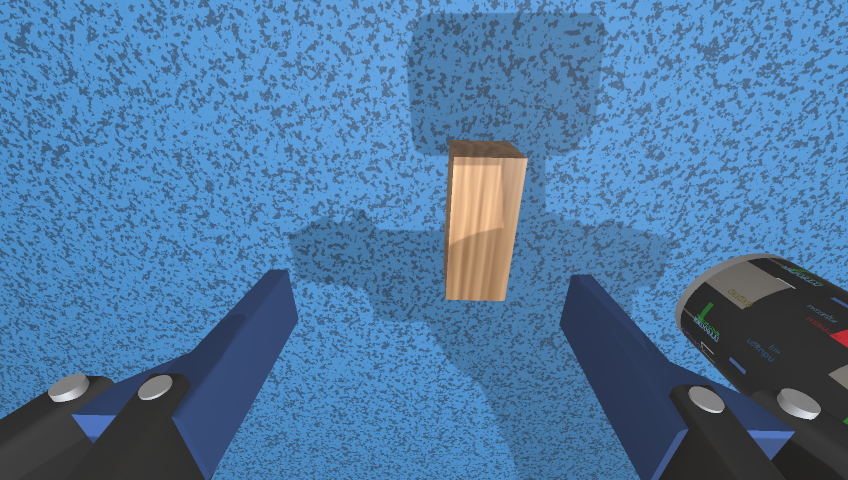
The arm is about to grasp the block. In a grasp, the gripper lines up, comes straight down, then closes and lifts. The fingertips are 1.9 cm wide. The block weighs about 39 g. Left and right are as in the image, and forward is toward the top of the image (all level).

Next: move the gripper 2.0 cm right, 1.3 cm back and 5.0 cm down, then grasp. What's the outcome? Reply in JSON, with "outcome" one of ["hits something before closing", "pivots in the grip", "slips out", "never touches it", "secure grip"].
{"outcome": "secure grip"}
